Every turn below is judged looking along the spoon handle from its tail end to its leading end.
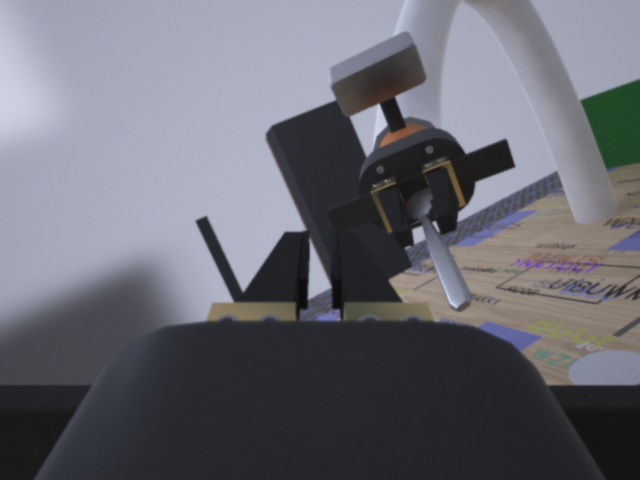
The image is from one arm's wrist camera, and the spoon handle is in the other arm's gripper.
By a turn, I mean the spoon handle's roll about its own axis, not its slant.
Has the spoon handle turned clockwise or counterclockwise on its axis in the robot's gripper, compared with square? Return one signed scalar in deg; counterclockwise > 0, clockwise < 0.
-19
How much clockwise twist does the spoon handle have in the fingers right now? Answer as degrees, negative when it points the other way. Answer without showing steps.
19
